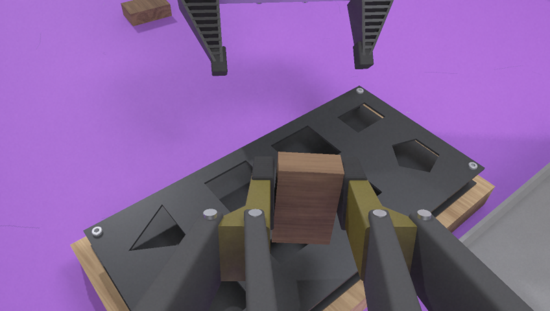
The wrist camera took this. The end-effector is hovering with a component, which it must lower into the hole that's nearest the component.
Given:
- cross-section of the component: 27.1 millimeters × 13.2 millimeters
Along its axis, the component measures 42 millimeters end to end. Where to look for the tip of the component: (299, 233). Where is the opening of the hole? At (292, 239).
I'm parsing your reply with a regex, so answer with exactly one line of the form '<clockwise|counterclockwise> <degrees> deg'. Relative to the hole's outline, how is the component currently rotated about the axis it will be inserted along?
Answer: clockwise 39 deg
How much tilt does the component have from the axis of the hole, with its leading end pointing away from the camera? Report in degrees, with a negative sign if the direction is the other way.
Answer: -10
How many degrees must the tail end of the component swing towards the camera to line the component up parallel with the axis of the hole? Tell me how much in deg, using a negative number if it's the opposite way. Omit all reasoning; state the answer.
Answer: 10
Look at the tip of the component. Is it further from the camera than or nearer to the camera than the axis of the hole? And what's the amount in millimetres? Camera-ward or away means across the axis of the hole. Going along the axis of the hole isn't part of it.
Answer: nearer, 8 mm
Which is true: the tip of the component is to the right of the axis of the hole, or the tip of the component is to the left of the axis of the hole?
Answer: right
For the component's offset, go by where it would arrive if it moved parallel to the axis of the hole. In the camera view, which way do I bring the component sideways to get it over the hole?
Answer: To the left
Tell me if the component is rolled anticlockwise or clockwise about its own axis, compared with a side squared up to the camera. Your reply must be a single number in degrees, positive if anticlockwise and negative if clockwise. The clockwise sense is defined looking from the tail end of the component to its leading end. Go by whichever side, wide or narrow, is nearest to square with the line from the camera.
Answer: 9
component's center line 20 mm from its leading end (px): (304, 202)
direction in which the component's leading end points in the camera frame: [-0.07, 0.80, 0.59]
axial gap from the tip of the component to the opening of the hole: 18 mm
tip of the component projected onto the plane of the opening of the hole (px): (297, 253)
